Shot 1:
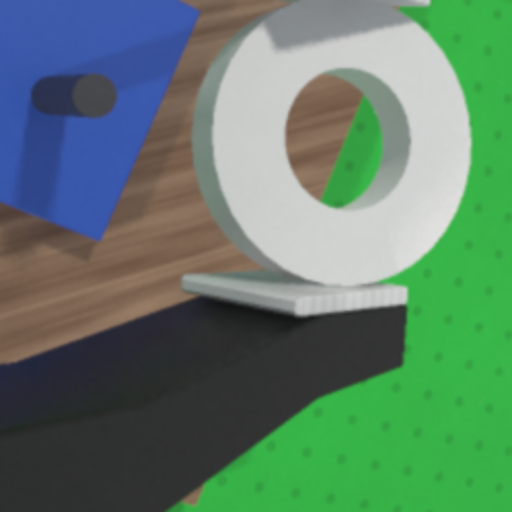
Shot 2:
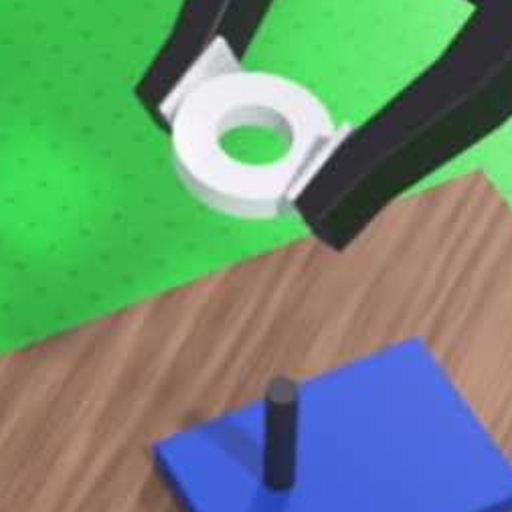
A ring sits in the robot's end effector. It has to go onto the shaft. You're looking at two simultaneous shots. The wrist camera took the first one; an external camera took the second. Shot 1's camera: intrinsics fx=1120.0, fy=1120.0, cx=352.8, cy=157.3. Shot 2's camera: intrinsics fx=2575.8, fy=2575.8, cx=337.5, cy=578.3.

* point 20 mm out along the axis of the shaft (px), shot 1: (123, 96)

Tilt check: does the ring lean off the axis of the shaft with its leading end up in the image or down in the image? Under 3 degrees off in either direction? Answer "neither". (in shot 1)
down
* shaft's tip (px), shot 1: (95, 95)
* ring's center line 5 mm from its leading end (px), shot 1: (340, 140)
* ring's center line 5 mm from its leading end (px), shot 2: (253, 141)

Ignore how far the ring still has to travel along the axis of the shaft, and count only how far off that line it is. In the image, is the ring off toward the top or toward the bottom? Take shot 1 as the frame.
Bottom

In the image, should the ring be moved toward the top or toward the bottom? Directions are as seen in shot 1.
Top

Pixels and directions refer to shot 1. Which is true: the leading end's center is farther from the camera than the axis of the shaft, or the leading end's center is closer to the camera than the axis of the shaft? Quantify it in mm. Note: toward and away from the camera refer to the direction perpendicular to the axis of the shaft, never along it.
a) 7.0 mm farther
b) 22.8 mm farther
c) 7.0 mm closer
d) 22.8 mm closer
a

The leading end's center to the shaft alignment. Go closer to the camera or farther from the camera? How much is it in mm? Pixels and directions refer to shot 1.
closer, 7.0 mm
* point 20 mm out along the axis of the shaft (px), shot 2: (283, 341)
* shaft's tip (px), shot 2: (282, 390)
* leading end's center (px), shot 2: (252, 155)
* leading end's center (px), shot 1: (323, 142)
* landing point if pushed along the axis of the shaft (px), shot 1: (127, 125)
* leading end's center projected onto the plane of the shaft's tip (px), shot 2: (248, 394)
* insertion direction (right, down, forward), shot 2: [-0.04, 0.56, 0.83]
